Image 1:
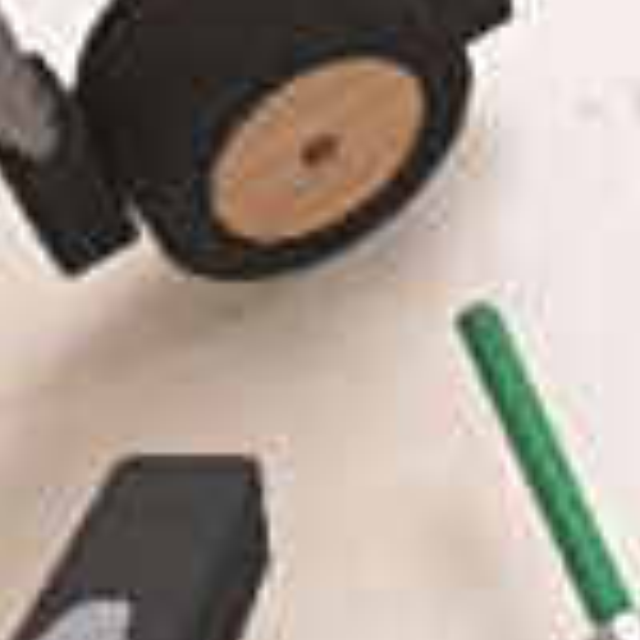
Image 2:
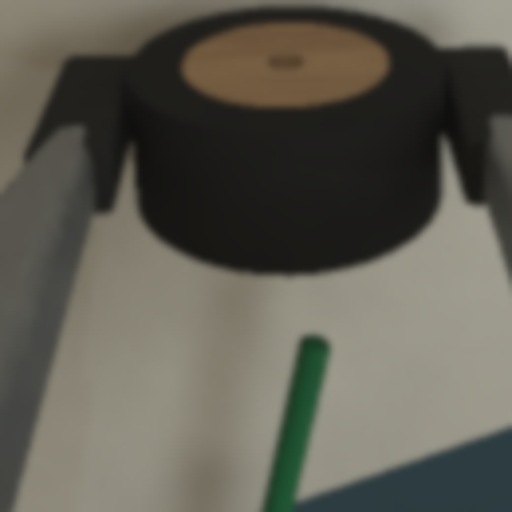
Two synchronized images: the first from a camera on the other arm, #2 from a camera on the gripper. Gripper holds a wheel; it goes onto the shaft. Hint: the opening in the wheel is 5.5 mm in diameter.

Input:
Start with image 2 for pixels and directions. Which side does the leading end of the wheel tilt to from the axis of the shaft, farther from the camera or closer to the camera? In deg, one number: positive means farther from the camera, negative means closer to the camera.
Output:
-3

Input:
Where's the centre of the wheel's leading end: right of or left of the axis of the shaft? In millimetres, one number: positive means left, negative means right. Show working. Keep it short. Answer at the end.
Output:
Leading end at (288, 191), shaft at (315, 341)
Gap along the axis ≈ 27.1 mm
Pushed straight on, it lands at (258, 338)
Its miss has a component of 56.6 px left
Scale that way ≈ 6.5 px/mm
Offset = 56.6 / 6.5 = 8.7 mm
Answer: 8.7

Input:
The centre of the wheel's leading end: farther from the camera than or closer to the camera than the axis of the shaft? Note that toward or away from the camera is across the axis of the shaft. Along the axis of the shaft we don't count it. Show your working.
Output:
Image 2: leading end at (288, 191), shaft at (315, 341)
Image 1: leading end at (319, 151), shaft at (473, 310)
Let g be the gap along the axis, d the offset away from image 2's camera, and s the offset to the right in image 2
s ≈ -8.7 mm
In image 2 it looks 19.0 mm out along the axis: 0.76 g + 0.65 d + 0.02 s = 19.0
In image 1 it looks 24.8 mm out along the axis: 0.89 g - 0.46 d + 0.03 s = 24.8
Solving: g = 27.1 mm, d = -2.1 mm
Answer: closer

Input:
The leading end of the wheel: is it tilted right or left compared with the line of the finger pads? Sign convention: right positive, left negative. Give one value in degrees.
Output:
0

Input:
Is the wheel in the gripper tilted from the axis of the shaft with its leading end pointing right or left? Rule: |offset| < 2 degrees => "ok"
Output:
right

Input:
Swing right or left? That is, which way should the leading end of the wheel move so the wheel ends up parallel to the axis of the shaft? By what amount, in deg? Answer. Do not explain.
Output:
12 degrees left

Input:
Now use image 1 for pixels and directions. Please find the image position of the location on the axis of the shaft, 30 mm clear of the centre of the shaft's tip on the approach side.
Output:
(382, 110)

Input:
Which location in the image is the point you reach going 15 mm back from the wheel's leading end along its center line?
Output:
(258, 71)

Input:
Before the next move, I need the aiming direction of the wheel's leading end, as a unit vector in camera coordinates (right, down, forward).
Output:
[0.57, 0.67, -0.47]

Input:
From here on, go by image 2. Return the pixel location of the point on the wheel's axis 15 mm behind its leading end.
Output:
(286, 97)

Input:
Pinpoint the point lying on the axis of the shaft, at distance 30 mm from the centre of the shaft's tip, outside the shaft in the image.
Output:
(353, 180)

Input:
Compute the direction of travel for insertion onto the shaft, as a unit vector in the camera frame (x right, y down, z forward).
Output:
[-0.17, 0.91, 0.38]

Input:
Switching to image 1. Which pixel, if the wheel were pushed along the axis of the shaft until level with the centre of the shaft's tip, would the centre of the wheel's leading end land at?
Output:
(400, 336)

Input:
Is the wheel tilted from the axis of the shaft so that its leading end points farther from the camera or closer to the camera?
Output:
closer
